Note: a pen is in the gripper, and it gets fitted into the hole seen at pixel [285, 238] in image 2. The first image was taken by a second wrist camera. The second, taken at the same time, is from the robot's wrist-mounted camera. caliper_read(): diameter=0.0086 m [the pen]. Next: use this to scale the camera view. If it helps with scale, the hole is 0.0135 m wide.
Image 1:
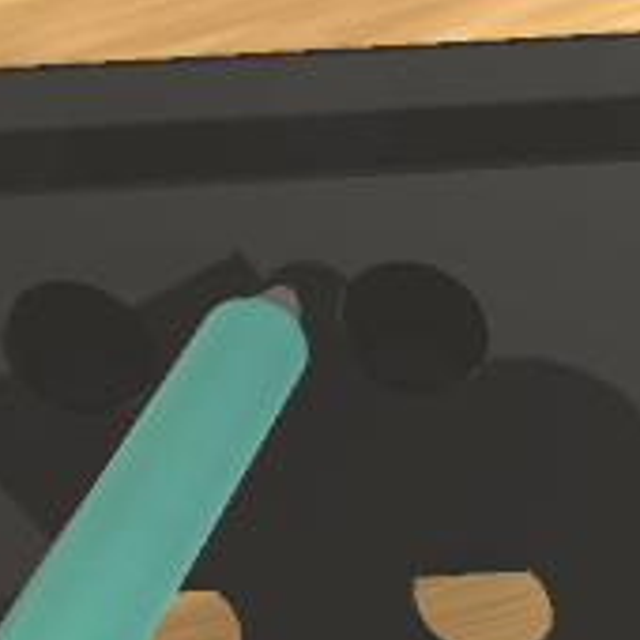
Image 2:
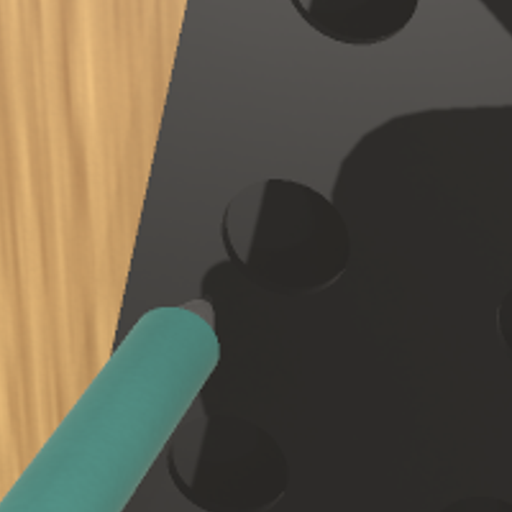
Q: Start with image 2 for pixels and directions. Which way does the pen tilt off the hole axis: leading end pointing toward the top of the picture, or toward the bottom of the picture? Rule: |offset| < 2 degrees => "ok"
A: ok

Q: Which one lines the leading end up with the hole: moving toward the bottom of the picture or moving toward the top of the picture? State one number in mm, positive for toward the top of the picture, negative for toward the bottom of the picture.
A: +6

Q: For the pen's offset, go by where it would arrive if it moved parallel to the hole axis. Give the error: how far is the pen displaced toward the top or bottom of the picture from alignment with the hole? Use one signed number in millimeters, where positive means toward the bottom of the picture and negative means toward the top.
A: +6 mm

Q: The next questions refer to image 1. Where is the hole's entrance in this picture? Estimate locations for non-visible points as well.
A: (413, 329)

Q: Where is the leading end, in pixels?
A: (291, 285)

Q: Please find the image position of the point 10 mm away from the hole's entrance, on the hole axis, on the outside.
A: (385, 378)

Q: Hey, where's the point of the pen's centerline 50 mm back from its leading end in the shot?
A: (109, 579)

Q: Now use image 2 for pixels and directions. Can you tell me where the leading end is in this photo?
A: (208, 299)

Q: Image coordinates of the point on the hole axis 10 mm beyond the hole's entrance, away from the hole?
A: (261, 275)

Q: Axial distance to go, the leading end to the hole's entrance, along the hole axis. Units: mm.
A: 2 mm

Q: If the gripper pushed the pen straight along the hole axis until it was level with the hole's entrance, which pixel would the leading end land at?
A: (213, 291)

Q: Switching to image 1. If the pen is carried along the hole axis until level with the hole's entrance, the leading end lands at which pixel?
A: (298, 275)

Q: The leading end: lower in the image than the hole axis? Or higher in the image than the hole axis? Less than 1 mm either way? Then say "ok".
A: Higher

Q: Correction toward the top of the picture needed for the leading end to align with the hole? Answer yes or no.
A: No
